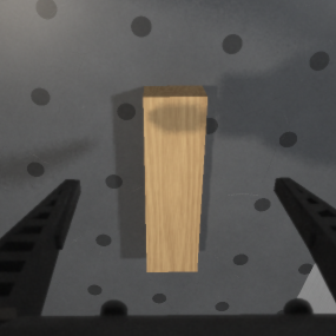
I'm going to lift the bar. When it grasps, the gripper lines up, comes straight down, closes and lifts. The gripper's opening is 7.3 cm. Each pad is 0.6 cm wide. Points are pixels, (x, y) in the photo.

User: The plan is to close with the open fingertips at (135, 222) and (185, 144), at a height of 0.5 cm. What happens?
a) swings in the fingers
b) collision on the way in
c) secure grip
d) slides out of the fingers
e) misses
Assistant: b
